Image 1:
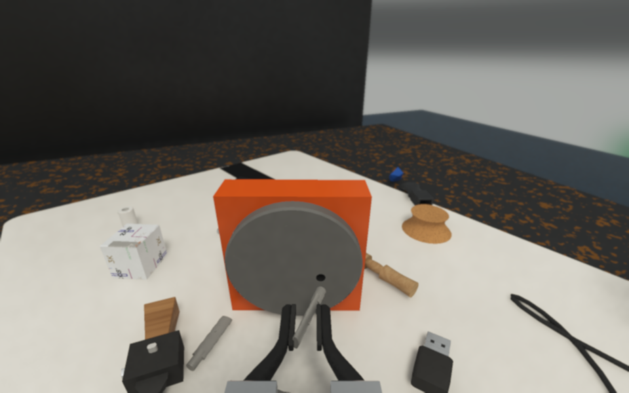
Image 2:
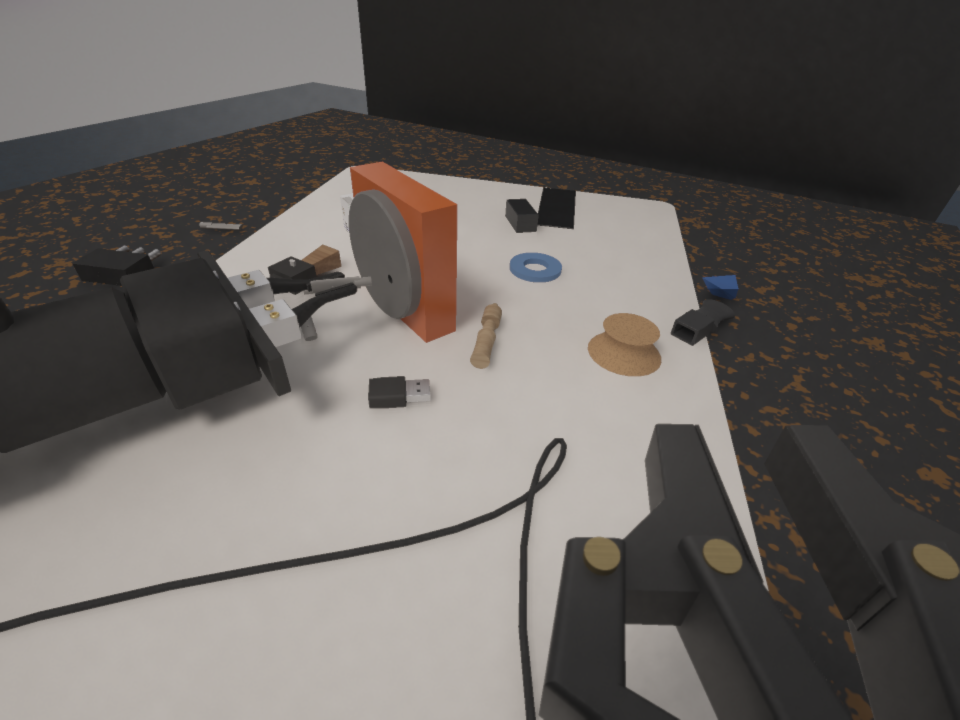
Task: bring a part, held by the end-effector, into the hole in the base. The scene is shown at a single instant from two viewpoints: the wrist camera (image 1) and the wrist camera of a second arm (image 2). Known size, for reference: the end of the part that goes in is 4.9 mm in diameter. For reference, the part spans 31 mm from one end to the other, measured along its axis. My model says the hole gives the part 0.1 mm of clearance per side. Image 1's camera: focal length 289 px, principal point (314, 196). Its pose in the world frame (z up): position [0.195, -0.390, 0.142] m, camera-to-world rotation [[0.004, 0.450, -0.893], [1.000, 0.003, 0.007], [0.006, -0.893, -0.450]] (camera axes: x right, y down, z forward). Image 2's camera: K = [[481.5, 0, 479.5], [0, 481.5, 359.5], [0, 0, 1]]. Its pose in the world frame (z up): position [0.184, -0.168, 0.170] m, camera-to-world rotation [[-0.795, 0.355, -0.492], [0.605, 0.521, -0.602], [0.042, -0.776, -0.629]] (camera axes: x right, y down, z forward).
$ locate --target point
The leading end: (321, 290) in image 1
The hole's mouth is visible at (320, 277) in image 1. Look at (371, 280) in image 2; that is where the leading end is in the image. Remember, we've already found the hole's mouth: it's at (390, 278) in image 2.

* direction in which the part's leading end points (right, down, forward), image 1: [0.36, -0.42, 0.83]

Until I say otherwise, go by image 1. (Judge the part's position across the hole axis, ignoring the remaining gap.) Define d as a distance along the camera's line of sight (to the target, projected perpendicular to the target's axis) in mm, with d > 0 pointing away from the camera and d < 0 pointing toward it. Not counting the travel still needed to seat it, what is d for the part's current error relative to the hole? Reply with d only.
-2.3

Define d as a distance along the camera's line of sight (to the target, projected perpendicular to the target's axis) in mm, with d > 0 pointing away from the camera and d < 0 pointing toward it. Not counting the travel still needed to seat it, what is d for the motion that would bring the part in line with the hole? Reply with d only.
2.3
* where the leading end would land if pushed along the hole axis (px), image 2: (389, 275)
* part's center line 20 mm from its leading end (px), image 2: (333, 284)

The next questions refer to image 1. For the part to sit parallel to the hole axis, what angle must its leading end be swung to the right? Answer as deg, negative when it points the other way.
-22

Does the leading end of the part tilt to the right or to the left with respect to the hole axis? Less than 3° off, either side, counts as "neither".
right
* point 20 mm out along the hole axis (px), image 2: (357, 289)
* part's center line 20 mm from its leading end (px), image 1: (306, 321)
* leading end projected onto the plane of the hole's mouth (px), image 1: (320, 274)
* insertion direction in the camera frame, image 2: [0.80, -0.36, 0.49]
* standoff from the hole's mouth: 11.4 mm

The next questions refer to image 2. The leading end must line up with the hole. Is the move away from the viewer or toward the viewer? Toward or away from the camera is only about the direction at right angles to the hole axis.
away

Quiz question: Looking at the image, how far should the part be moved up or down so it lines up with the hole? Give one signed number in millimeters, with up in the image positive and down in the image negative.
-1.9 mm

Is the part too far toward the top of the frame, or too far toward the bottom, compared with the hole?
Too far toward the top
